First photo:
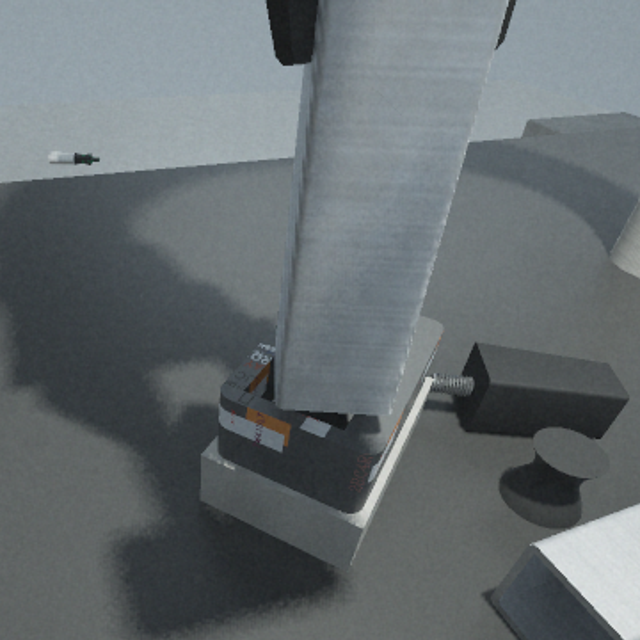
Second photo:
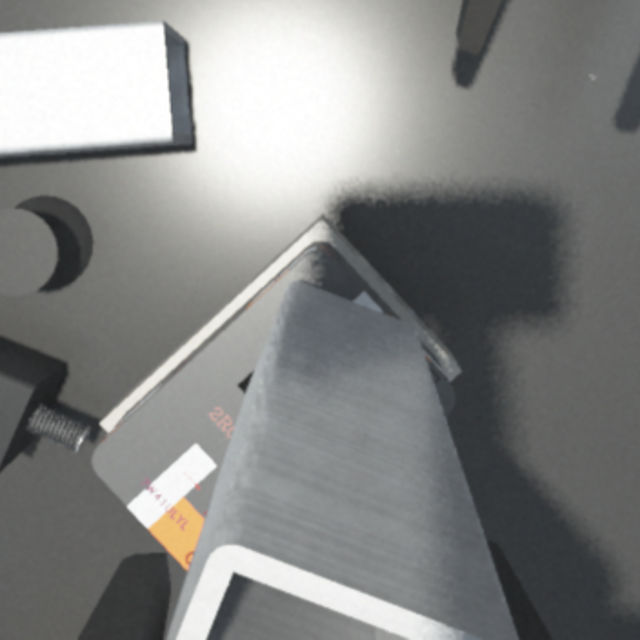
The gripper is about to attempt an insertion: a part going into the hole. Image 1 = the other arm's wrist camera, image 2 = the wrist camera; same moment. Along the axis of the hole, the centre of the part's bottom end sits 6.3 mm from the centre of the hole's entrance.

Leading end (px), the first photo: (329, 379)
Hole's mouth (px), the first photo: (313, 380)
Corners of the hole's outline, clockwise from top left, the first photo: (288, 339), (380, 371), (344, 430), (243, 390)
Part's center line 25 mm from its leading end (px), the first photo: (344, 296)
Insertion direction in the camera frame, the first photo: [-0.03, 0.73, 0.68]
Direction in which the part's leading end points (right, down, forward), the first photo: [-0.02, 0.78, 0.63]
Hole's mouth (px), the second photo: (331, 389)
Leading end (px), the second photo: (330, 364)
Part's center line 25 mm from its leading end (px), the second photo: (328, 408)
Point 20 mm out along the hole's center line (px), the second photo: (331, 418)
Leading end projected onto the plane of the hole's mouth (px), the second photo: (330, 357)
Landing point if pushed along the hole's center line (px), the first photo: (325, 396)

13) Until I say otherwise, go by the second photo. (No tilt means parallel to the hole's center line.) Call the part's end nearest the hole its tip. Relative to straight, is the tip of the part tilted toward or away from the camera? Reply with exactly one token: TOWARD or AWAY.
TOWARD

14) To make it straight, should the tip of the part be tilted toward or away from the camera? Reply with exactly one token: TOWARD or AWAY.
AWAY

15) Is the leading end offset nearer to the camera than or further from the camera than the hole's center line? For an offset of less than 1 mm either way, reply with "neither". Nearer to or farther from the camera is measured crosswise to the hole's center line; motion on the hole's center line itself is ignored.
Nearer

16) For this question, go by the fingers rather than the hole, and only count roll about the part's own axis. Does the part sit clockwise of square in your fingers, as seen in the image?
Yes

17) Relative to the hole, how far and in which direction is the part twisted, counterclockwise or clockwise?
It's twisted 26° counterclockwise.

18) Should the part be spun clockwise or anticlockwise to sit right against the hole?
clockwise
